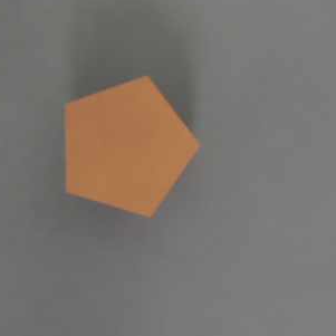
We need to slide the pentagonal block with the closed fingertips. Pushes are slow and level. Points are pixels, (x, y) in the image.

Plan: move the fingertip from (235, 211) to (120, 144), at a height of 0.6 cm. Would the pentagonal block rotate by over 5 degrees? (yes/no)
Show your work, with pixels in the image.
In the image, it goes mostly left.
The center of mass is at (126, 147).
The push's line passes through the center of mass.
Pushing left, through the center of mass, slides it with almost no turn.
Answer: no
